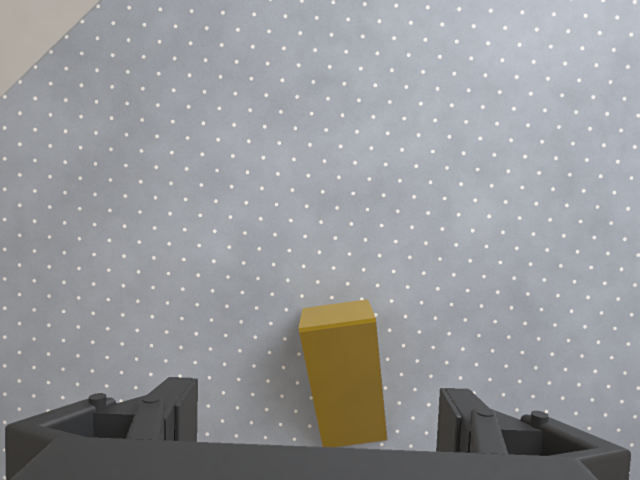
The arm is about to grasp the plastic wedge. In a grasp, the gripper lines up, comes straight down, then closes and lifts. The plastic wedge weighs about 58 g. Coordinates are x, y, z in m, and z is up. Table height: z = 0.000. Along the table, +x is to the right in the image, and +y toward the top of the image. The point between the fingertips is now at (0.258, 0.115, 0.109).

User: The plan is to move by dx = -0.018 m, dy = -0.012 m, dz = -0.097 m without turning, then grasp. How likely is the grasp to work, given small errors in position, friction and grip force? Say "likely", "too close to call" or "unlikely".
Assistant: unlikely

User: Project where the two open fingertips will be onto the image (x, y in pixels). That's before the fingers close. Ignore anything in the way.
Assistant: (210, 353) and (361, 359)
